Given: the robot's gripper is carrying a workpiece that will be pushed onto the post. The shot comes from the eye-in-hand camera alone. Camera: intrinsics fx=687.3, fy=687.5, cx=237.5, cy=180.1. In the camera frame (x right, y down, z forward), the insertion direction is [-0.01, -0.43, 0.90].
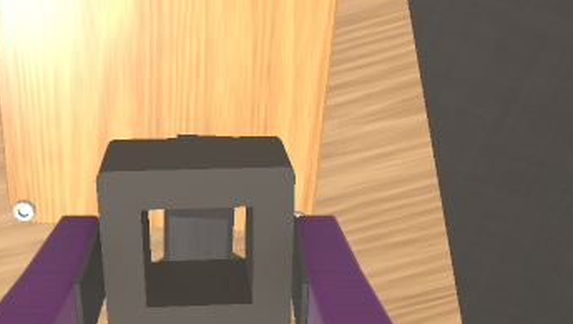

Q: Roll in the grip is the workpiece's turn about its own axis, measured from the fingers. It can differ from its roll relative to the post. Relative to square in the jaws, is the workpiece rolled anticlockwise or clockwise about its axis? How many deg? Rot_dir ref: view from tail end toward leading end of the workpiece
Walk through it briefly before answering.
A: Across its leading end, its midline runs from (112, 219) to (280, 214)
Square in the fingers, that would run from (112, 219) to (280, 214)
So it's rolled about 0°
=> 0°

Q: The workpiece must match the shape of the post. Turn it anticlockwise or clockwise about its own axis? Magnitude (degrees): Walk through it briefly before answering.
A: Across its leading end, its midline runs from (112, 219) to (280, 214)
Matched to the post, that would run from (112, 215) to (280, 218)
So it's rolled about 3° anticlockwise
=> 3° clockwise

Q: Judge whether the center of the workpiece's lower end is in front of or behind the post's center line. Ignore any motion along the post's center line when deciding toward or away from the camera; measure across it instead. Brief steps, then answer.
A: Leading end at (197, 217), post at (198, 243)
Gap along the axis ≈ 12.5 mm
Pushed straight on, it lands at (199, 191)
Its miss has a component of 51.6 px toward the viewer
Scale that way ≈ 3.69 px/mm
Offset = 51.6 / 3.69 = 14.0 mm
=> in front

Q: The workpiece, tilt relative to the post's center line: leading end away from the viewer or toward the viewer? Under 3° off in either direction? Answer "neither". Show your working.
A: If it were straight, the workpiece would be seen about 29° from end-on
It's seen about 25° from end-on
Its tail end leans 29 - 25 = 4° toward the viewer, so its leading end points away from the viewer
=> away
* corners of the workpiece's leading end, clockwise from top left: (106, 139), (282, 135), (279, 287), (118, 293)
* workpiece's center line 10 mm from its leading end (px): (198, 237)
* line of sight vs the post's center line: 31°
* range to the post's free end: 16.8 cm
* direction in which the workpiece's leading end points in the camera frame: [-0.07, -0.37, 0.93]
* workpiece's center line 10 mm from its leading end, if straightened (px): (195, 240)
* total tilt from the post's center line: 5°
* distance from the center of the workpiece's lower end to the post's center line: 14.0 mm
